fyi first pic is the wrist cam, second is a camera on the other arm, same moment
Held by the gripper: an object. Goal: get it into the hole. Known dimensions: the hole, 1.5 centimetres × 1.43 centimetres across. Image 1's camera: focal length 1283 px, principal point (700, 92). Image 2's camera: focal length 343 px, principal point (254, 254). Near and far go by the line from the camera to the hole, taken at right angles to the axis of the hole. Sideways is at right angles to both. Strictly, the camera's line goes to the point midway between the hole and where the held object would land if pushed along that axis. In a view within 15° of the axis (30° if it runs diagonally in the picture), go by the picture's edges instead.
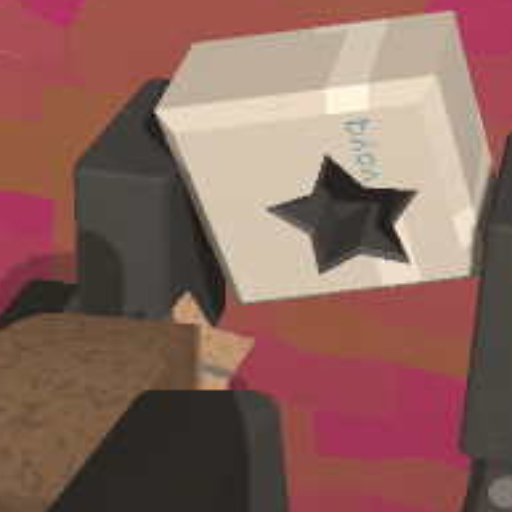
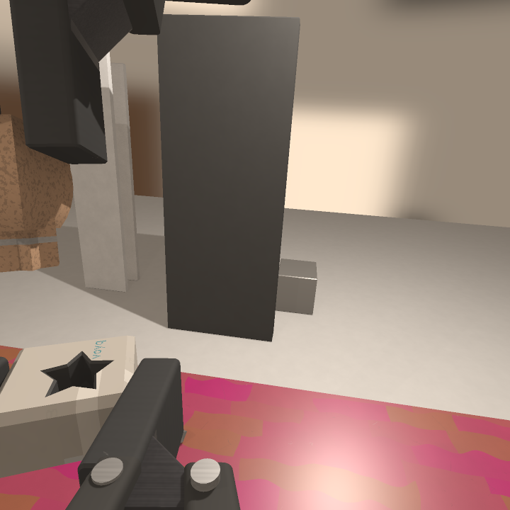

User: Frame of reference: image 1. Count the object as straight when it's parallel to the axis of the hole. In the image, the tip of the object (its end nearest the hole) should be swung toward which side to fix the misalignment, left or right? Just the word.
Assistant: left
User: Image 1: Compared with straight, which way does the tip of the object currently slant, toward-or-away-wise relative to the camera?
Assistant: Away from the camera
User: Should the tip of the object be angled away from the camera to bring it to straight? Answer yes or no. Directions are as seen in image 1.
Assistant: no
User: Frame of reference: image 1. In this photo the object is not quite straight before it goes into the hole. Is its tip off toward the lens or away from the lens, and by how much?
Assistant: Away from the lens, 12°
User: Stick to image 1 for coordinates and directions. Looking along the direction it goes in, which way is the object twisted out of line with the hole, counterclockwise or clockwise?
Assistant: It's twisted 13° clockwise out of line.
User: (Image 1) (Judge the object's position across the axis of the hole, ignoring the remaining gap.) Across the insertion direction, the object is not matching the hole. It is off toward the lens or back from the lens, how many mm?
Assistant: Toward the lens, 1.4 mm.
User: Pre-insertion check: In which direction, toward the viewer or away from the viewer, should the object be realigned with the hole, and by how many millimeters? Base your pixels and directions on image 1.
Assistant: Away from the viewer, 1.4 mm
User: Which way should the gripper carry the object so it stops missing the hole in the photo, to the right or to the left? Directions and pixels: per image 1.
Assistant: It should carry it to the right.
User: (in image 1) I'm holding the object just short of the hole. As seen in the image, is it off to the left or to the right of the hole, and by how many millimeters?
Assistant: To the left, 9.9 mm
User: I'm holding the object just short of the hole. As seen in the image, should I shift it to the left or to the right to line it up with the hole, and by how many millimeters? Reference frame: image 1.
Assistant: To the right, 9.9 mm
